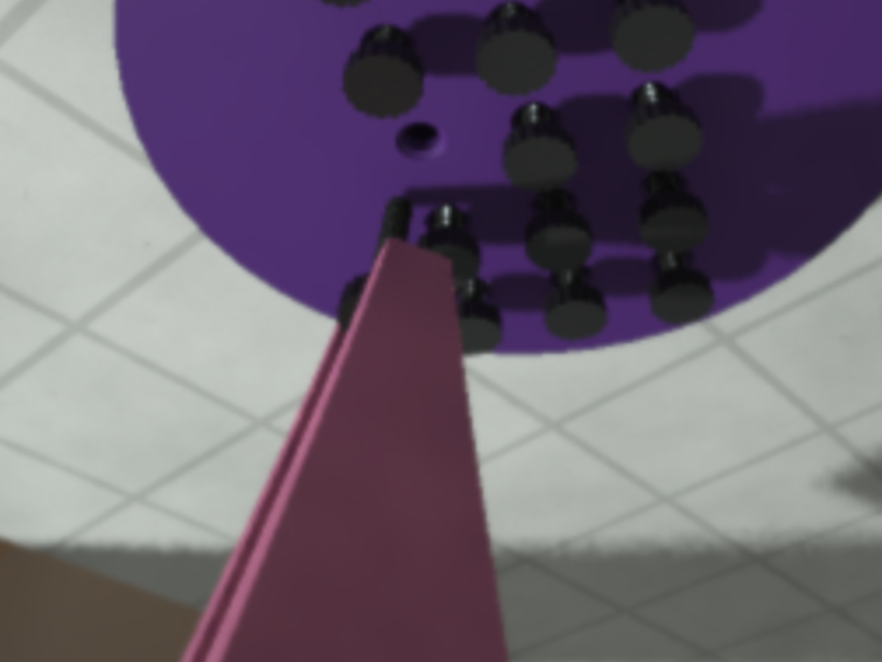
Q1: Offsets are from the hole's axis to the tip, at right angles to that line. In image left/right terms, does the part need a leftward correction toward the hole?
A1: No
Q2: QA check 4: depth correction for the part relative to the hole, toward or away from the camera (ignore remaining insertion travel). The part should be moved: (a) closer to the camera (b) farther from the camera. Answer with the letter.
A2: a
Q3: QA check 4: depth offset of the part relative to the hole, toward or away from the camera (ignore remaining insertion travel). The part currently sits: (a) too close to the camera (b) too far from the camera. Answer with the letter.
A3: b
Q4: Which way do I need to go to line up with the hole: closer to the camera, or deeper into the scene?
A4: Closer to the camera.
